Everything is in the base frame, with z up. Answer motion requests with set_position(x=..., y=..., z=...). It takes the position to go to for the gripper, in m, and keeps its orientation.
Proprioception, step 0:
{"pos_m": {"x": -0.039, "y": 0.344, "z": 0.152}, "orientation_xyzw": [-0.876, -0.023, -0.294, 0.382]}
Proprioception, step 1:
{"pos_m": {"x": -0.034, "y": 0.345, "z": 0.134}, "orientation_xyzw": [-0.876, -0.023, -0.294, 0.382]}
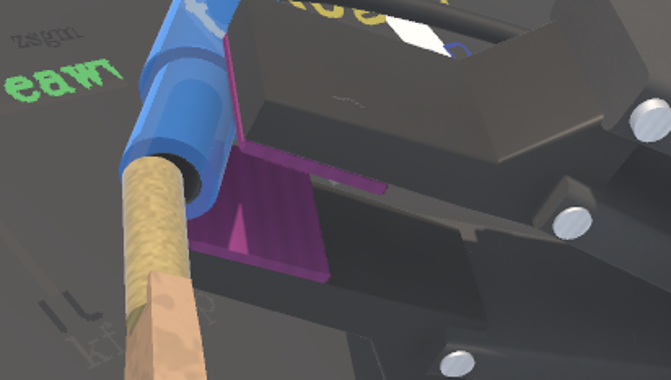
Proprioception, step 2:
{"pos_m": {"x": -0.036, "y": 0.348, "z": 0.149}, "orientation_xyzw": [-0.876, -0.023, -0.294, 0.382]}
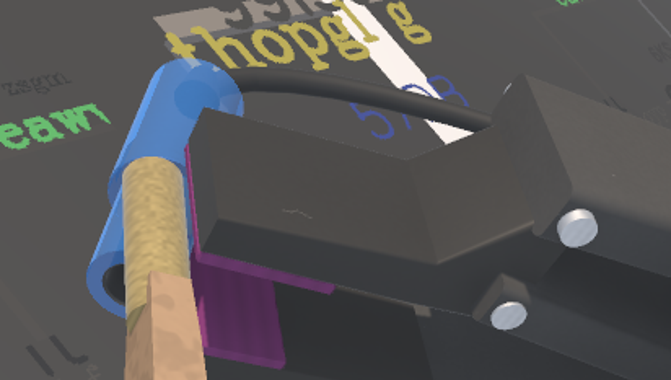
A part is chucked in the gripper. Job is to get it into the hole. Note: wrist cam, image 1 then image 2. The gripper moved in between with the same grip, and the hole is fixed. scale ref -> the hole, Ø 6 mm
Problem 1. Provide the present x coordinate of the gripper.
-0.036 m
